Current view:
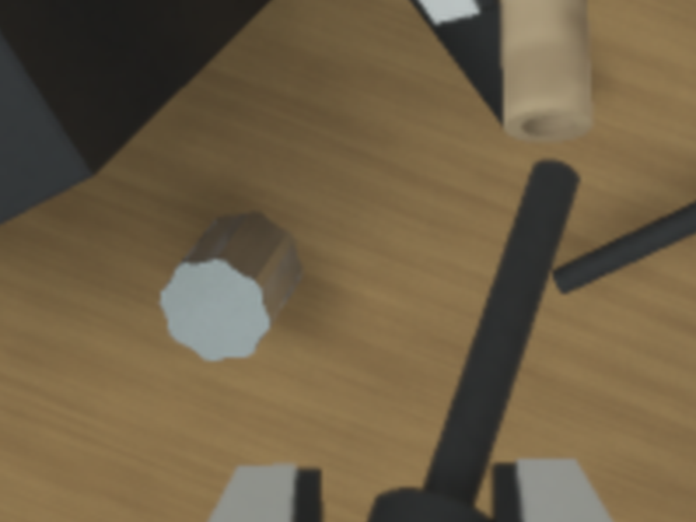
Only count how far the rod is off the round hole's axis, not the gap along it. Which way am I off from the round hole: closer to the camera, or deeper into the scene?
Closer to the camera.

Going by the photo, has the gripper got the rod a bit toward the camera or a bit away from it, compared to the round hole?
A bit toward the camera, 3 mm.

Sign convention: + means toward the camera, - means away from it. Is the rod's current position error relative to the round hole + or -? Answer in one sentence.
The error is +.

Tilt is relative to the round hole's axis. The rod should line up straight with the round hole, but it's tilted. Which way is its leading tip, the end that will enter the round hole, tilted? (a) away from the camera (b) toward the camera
a

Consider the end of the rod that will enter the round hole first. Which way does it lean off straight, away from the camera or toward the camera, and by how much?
Away from the camera, 16°

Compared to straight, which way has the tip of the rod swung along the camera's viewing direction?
Away from the camera

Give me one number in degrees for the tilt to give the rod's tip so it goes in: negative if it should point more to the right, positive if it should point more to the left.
+17°
